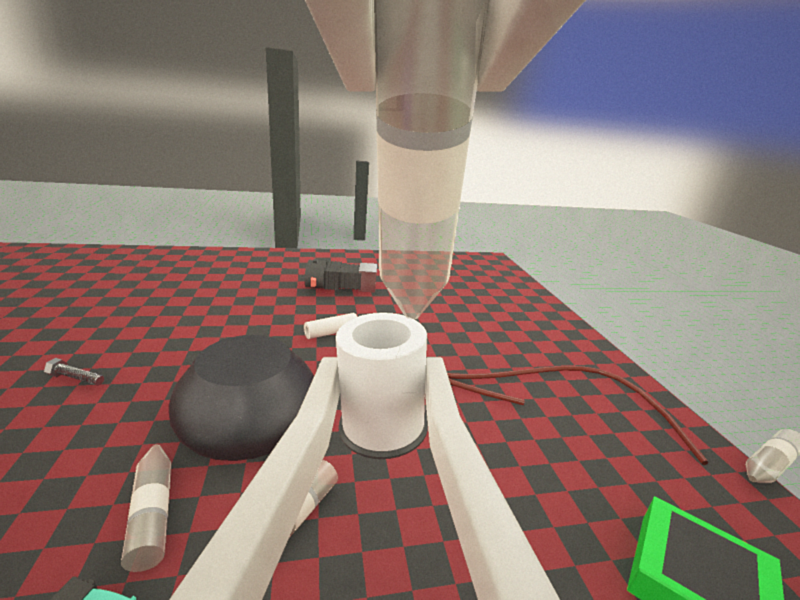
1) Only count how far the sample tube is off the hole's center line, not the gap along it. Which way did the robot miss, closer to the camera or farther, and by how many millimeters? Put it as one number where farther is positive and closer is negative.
-7.1 mm
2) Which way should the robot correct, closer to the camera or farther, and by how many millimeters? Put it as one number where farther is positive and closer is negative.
+7.1 mm
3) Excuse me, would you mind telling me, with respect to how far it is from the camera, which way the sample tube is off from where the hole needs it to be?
Too near the camera
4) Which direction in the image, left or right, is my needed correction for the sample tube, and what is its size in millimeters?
Left, 9.2 mm
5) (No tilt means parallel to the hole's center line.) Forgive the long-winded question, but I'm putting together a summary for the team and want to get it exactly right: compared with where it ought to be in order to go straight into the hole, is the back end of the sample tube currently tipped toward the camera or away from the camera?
Toward
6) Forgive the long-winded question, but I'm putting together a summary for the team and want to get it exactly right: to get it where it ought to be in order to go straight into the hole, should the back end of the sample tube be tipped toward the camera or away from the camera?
Away
